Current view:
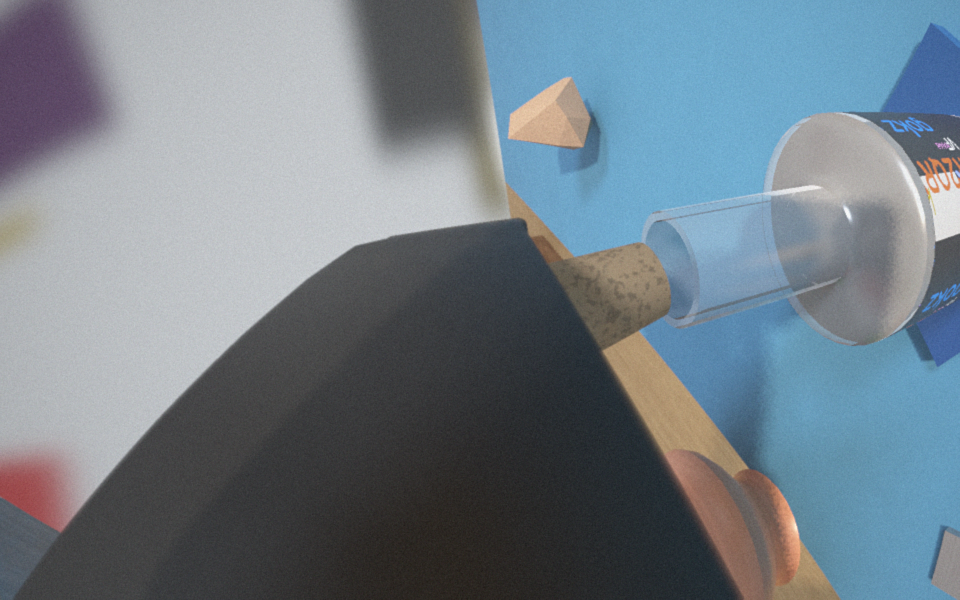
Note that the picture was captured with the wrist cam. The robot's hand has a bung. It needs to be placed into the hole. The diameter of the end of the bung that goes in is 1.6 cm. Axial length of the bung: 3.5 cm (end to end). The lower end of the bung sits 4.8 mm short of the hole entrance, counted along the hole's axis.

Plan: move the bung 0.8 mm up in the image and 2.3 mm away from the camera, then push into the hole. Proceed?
Not yet. Tilt the bung's tail end 7° up in the image, pivoting on its tip. Then make that move, and push it straight in.
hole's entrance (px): [667, 270]
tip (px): [649, 279]
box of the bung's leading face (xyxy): [629, 242, 671, 316]
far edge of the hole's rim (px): [647, 275]
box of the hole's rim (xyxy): [645, 220, 694, 319]
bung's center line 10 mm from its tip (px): [593, 301]
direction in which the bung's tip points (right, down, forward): [0.94, -0.34, 0.09]
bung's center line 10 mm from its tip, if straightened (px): [590, 293]
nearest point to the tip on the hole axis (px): [642, 276]
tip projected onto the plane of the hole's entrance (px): [675, 273]
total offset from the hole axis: 2.4 mm
